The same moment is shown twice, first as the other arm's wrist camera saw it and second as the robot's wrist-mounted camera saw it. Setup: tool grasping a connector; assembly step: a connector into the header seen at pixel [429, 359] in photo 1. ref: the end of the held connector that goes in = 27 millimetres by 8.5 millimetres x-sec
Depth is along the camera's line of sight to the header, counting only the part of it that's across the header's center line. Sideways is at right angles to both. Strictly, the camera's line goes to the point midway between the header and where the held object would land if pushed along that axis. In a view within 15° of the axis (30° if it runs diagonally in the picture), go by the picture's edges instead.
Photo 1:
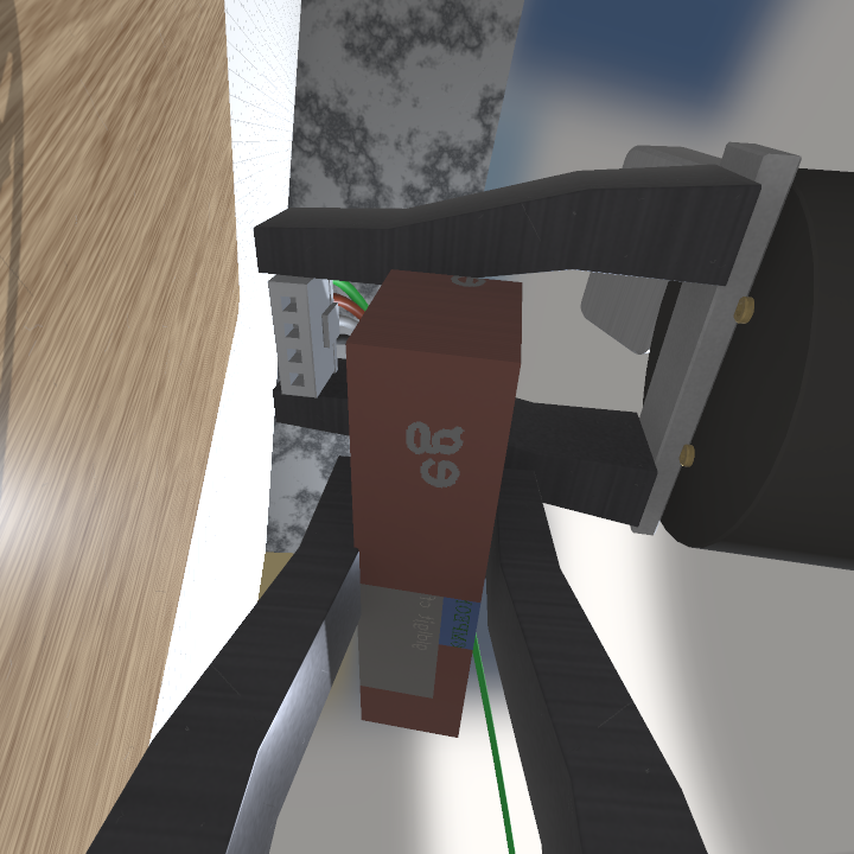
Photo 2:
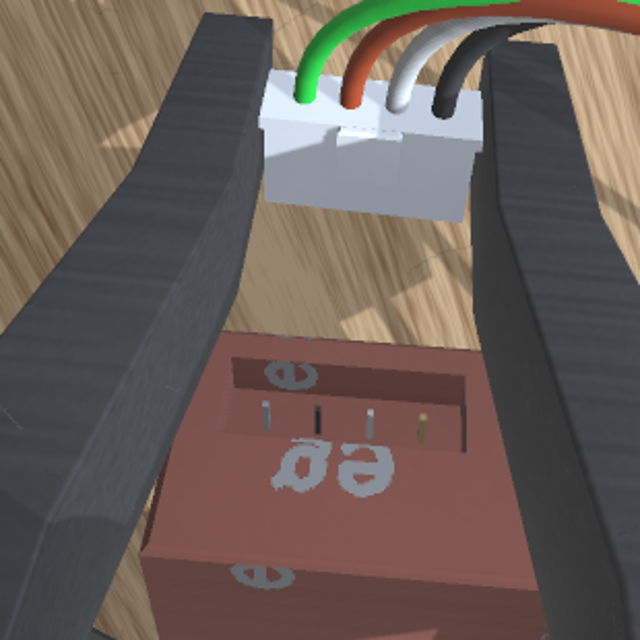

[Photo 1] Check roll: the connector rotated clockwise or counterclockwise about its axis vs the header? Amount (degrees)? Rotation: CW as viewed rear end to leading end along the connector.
Clockwise, 1°
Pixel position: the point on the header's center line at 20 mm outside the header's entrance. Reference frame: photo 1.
[441, 321]
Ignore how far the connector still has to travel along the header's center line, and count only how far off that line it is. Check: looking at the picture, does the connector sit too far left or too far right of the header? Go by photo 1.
Too far left
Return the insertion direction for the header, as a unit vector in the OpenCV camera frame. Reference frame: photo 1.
[-0.15, 0.56, -0.82]
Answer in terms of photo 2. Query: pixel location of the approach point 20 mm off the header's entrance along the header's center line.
[346, 294]
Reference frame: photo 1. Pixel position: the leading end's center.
[293, 343]
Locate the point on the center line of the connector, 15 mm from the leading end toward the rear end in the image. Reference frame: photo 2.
[372, 111]
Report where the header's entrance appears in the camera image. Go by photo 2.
[344, 403]
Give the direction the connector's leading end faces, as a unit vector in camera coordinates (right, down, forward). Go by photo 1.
[-0.15, 0.53, -0.84]
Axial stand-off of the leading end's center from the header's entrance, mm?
0.6 mm
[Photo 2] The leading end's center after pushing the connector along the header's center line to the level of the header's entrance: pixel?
[365, 192]
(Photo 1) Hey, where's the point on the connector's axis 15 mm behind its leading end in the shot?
[315, 318]
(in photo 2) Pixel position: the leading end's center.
[365, 189]
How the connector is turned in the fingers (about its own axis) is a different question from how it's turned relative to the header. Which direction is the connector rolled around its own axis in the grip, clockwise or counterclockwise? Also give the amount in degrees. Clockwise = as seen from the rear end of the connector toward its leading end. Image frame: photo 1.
Clockwise, 1°
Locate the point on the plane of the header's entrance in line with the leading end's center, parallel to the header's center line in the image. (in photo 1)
[292, 344]
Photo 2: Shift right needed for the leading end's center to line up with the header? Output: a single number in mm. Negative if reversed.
-1.8
